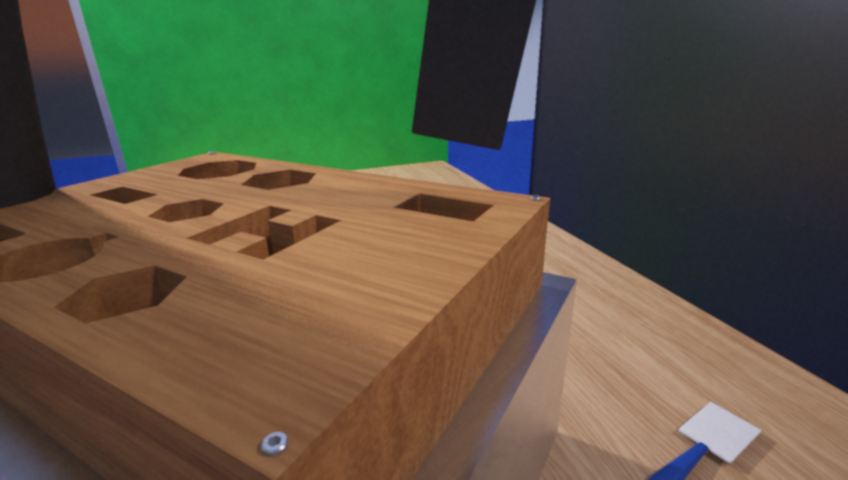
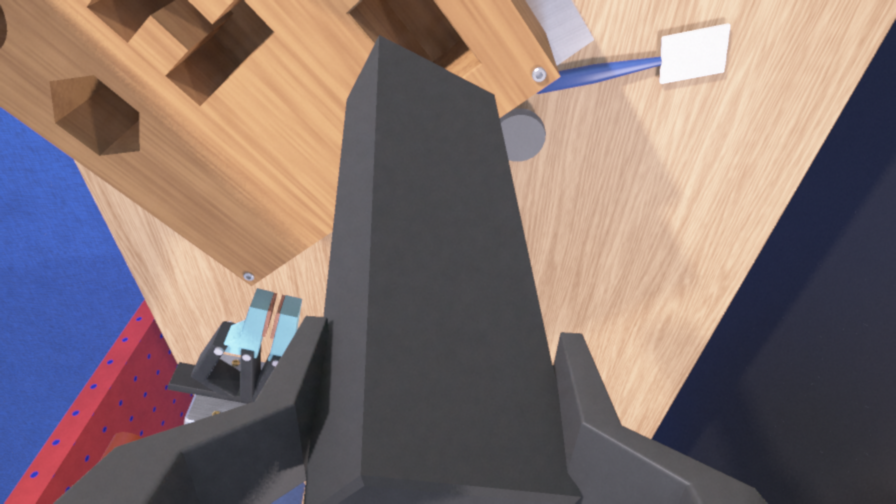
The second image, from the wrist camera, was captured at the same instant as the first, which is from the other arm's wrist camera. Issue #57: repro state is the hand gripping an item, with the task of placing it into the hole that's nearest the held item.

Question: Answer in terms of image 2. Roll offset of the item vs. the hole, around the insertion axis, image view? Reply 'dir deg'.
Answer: ccw 21
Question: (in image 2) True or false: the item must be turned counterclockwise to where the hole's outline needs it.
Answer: False
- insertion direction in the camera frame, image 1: [0.02, 0.92, 0.40]
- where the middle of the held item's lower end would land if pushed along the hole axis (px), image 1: [457, 207]
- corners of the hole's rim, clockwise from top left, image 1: [394, 207], [420, 192], [494, 204], [472, 221]
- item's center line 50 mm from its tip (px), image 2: [427, 215]
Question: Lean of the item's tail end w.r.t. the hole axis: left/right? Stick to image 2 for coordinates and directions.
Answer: right
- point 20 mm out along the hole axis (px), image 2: [410, 60]
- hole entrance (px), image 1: [444, 205]
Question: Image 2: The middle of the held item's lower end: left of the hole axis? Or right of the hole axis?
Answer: right
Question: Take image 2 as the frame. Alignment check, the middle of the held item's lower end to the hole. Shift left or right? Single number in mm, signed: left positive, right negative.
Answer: 5.5
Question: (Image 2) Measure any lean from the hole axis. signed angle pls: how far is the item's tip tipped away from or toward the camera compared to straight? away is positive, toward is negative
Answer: -8°
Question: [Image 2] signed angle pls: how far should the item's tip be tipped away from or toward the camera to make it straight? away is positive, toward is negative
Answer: +8°
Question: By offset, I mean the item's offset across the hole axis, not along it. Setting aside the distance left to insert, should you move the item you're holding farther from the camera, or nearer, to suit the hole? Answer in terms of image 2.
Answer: Nearer
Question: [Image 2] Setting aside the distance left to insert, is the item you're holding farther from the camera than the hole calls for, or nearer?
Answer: Farther
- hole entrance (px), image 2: [416, 39]
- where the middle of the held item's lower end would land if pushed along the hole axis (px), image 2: [428, 55]
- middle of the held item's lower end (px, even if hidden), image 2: [420, 94]
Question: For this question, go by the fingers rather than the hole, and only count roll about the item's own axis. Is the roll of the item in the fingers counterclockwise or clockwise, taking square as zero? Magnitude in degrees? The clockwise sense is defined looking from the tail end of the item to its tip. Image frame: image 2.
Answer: clockwise, 29 degrees
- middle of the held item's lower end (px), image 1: [458, 135]
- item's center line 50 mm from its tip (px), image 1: [481, 9]
